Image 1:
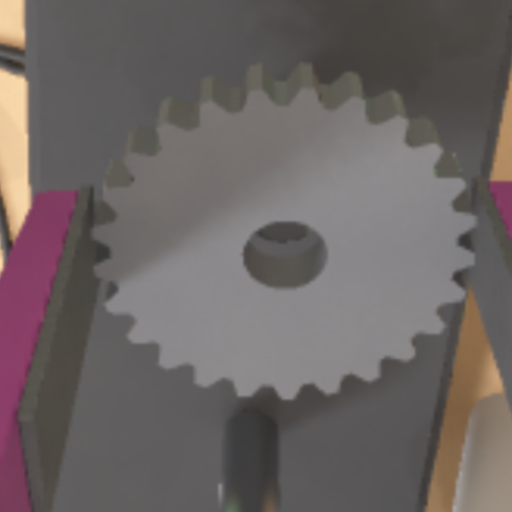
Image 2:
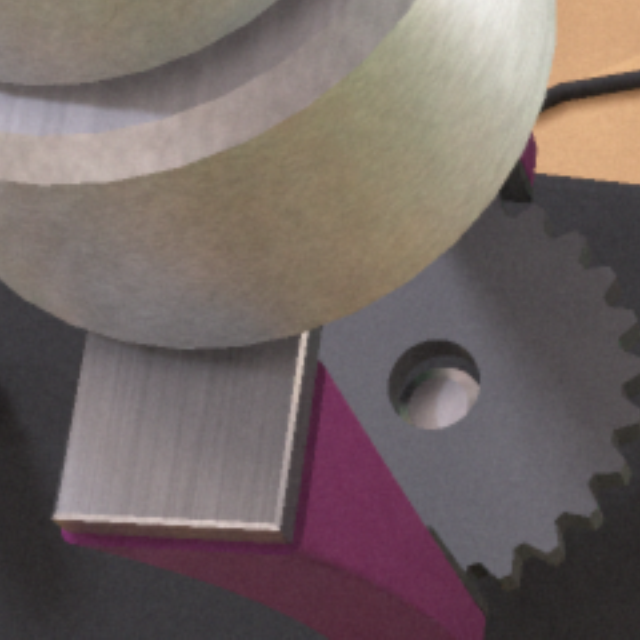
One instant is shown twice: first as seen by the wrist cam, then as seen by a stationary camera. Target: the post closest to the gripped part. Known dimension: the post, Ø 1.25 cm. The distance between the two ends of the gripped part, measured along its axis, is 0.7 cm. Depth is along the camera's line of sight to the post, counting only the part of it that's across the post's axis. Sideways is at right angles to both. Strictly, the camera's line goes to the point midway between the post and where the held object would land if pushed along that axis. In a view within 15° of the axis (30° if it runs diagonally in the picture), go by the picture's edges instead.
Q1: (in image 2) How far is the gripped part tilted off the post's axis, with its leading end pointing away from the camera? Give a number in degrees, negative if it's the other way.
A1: 0.0

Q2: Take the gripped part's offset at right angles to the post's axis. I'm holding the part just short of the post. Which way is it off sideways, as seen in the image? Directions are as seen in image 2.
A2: Right.

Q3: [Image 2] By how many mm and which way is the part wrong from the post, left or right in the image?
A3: 1 mm right

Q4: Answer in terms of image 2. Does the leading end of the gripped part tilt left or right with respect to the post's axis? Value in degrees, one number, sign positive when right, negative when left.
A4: 0.0
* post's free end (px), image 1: (283, 219)
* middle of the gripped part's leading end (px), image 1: (283, 224)
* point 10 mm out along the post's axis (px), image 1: (286, 263)
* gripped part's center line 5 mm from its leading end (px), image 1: (284, 246)
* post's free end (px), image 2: (438, 406)
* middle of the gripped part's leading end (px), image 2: (443, 399)
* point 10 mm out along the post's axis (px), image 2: (424, 384)
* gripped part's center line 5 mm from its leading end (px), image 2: (436, 388)
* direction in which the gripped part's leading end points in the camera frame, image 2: [0.09, 0.42, 0.90]
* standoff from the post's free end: 3 mm
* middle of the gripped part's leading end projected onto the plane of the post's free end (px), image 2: (446, 405)
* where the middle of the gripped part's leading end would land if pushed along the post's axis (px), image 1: (282, 213)

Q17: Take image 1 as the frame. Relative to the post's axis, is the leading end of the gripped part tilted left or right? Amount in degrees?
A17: right, 0.1°
